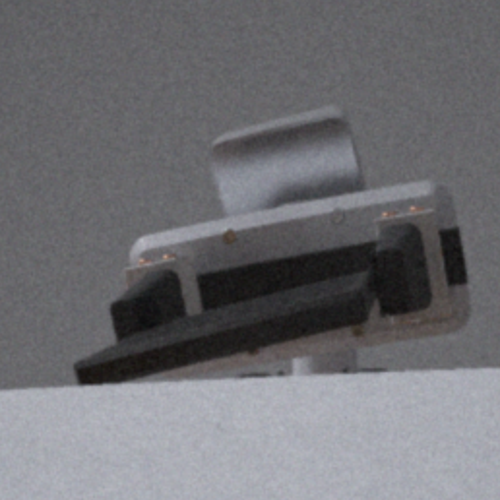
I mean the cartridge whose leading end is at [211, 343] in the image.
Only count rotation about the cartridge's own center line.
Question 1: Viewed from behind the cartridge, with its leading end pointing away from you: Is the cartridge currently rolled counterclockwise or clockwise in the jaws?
Clockwise
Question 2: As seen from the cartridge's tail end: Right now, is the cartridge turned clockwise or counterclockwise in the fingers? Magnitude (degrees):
4 deg clockwise
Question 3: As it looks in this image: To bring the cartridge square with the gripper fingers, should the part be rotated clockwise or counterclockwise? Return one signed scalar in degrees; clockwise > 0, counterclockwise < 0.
4
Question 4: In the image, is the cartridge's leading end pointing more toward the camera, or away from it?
Toward
